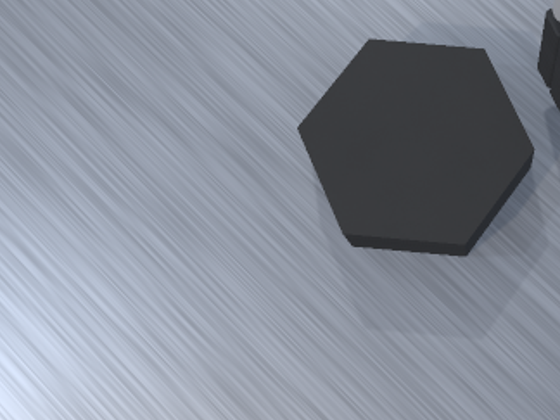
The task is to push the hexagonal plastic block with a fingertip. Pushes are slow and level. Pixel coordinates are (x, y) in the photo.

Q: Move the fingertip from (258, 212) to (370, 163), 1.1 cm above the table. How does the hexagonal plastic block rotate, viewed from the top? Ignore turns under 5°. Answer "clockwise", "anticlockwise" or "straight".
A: straight
